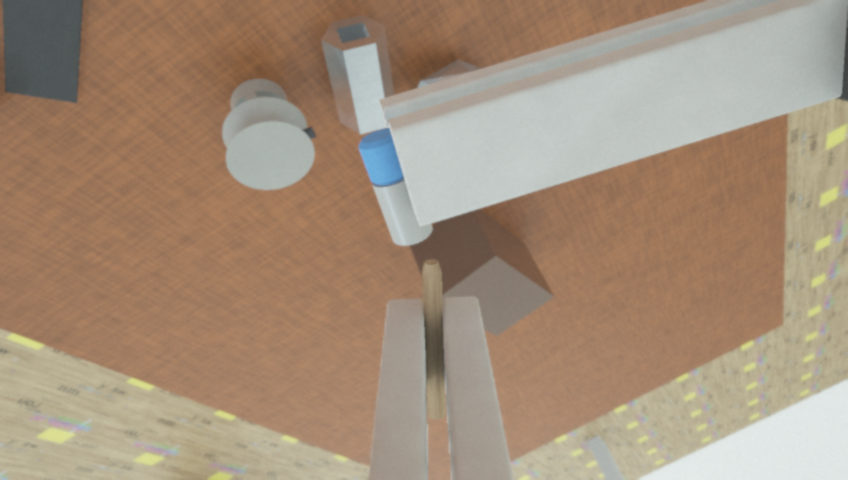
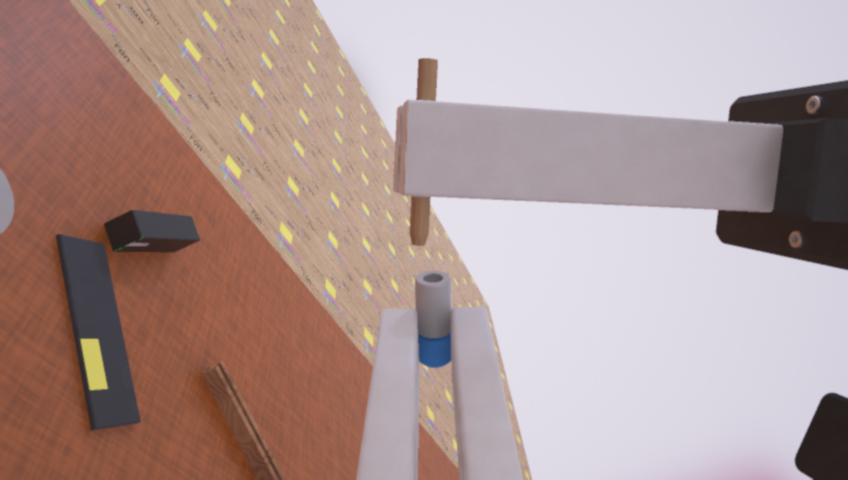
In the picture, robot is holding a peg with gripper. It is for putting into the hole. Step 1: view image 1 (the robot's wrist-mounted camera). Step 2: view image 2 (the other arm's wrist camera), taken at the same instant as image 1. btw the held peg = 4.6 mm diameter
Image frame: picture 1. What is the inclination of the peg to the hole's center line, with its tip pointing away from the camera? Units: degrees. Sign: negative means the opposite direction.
5
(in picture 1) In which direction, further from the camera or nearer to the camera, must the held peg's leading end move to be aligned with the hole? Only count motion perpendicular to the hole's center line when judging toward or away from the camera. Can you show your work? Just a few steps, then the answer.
Picture 1: tip at [431, 262], hole at [413, 235]
Picture 2: tip at [418, 244], hole at [433, 277]
Let g be the gap along the axis, d the offset away from picture 1's camera, and s the offset to the right in picture 1
s ≈ 1.9 mm
In picture 1 it looks 7.3 mm out along the axis: 0.9 g - 0.44 d = 7.3
In picture 2 it looks -3.3 mm across the axis (right is positive): -1.0 d + 0.01 s = -3.3
Solving: g = 9.7 mm, d = 3.3 mm
Final answer: Nearer
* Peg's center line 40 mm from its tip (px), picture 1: [436, 404]
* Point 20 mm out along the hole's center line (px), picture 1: [438, 307]
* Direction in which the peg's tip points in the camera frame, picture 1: [-0.04, -0.93, -0.36]
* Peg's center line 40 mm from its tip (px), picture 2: [427, 72]
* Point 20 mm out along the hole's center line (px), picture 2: [431, 201]
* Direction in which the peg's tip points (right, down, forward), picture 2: [-0.05, 0.99, 0.12]
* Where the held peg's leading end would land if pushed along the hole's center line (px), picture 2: [419, 281]
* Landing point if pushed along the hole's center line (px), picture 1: [419, 226]
